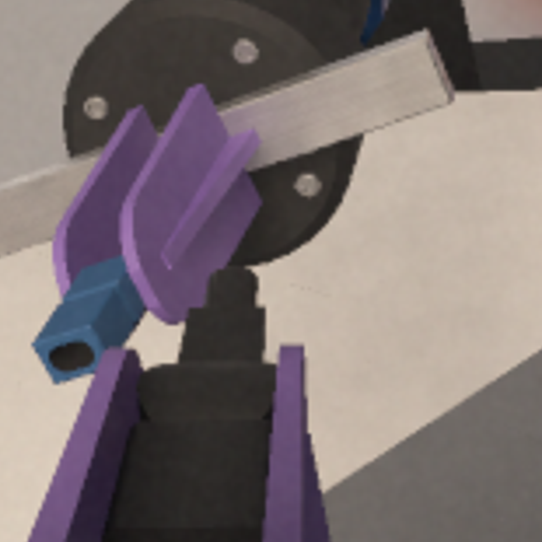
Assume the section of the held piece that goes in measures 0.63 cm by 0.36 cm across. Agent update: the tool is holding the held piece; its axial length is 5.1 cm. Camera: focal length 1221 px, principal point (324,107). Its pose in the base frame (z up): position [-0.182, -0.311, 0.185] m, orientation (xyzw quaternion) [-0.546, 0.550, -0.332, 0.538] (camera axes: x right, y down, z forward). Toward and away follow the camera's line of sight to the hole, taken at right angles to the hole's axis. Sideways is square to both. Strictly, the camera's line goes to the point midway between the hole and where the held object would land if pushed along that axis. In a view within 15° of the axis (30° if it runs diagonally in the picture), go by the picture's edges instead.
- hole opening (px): (71,356)
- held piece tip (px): (233,280)
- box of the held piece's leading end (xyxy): [208, 267, 258, 293]
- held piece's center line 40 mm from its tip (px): (202,486)
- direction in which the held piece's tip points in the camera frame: [0.00, -0.35, 0.94]
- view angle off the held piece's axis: 29°
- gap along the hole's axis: 12.5 mm
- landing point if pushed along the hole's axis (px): (254,233)
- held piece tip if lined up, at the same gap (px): (40,408)
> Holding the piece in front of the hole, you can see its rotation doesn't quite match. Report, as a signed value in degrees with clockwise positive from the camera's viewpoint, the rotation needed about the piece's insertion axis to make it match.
-22 degrees
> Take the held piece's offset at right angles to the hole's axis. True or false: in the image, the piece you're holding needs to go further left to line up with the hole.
True
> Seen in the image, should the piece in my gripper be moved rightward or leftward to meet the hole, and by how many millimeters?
Leftward, 14.4 mm
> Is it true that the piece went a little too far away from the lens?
No
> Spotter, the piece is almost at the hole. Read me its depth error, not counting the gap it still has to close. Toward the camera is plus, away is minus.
+32.3 mm
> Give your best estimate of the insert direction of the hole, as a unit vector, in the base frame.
[0.99, -0.01, 0.14]
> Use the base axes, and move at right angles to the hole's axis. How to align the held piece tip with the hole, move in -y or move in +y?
+y
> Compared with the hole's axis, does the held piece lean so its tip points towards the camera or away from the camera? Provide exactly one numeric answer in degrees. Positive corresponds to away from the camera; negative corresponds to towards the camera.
5
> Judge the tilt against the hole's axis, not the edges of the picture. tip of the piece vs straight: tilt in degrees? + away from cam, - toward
+5°
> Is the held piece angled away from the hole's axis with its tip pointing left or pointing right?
left
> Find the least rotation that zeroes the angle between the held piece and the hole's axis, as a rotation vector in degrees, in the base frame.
[1, 1, -9]
